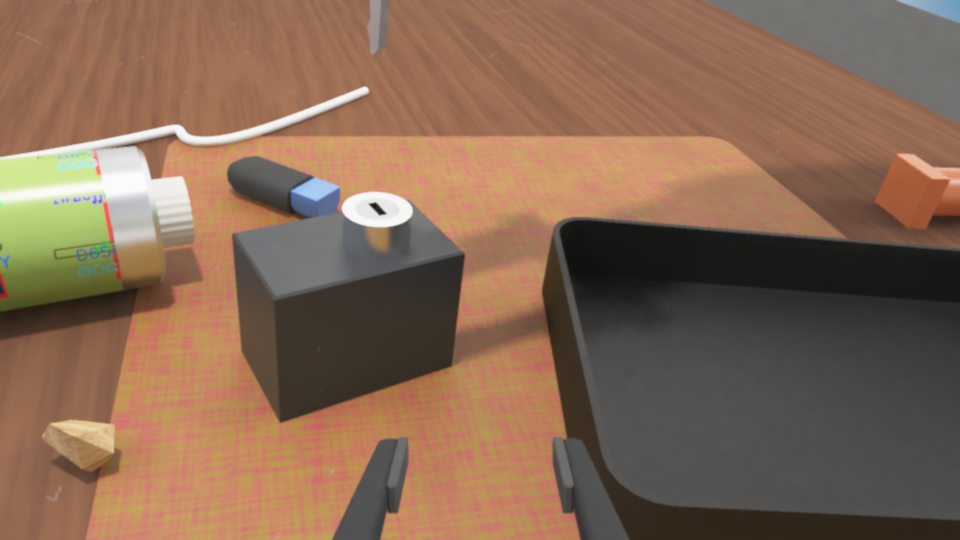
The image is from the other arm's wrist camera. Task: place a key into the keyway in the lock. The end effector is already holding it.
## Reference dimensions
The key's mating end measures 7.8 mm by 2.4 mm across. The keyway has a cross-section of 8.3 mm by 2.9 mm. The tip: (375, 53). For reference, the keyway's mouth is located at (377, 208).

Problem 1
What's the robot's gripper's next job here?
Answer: Move the key 2.4 mm right and 11.1 mm closer to the camera. Then guide it straight in.

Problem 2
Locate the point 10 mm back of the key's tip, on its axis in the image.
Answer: (377, 18)

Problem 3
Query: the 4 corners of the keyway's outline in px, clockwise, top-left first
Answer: (367, 203), (376, 202), (387, 214), (379, 216)

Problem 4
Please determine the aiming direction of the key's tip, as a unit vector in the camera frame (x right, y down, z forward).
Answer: [-0.14, 0.81, 0.56]

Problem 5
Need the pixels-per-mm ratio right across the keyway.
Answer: 3.3

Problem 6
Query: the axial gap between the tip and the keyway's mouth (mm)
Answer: 44.8

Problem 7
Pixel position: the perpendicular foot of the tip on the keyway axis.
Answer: (383, 67)

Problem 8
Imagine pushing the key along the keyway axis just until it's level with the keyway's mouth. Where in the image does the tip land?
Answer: (370, 191)
